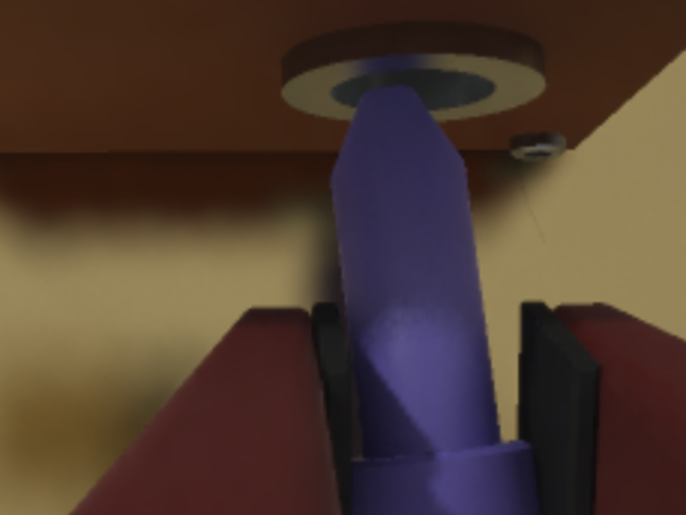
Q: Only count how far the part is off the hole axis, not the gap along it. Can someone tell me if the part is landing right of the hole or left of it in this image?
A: It's landing left of it.
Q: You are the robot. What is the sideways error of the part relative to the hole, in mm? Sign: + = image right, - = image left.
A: -2 mm
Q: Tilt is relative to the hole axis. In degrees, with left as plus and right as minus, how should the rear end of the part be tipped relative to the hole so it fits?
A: +6°
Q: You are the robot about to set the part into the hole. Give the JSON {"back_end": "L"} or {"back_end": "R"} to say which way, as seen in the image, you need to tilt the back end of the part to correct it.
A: {"back_end": "L"}
